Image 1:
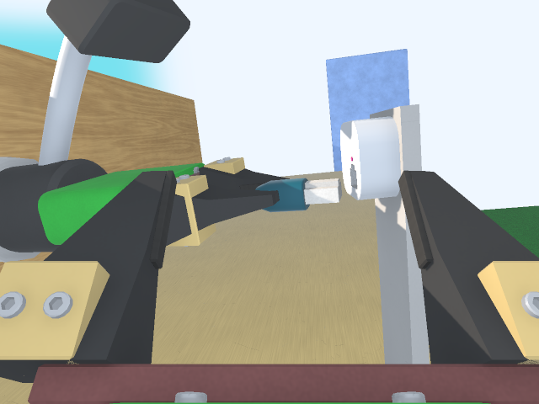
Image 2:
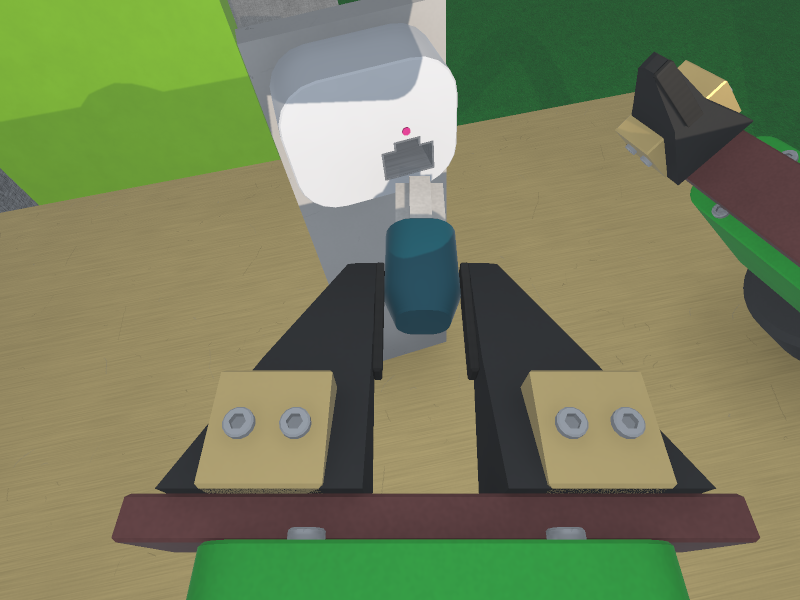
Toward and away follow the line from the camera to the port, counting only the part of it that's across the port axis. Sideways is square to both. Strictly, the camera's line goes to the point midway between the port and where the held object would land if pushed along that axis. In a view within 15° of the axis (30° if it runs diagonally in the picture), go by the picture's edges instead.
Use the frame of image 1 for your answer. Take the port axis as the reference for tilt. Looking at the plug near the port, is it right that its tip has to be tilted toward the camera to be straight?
No

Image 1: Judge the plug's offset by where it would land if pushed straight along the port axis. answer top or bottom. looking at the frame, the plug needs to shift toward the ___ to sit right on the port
top

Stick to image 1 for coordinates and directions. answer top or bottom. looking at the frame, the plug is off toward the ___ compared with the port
bottom

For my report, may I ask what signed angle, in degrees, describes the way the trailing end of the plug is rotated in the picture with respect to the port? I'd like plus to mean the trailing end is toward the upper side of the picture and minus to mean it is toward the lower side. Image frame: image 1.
+2°

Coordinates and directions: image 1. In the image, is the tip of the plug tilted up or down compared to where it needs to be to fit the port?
down
